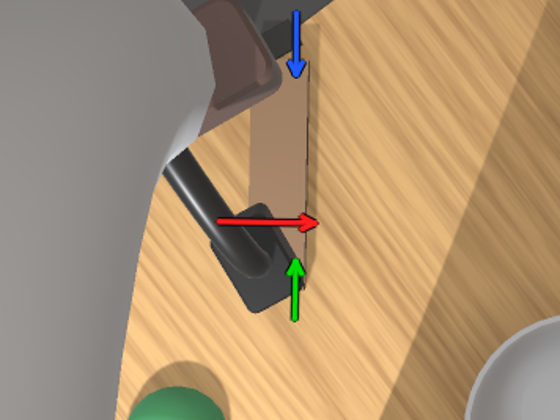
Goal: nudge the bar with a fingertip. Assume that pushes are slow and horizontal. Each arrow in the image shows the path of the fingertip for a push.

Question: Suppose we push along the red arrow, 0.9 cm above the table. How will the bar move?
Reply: It slides, and turns counterclockwise by about 35° (seen from above).
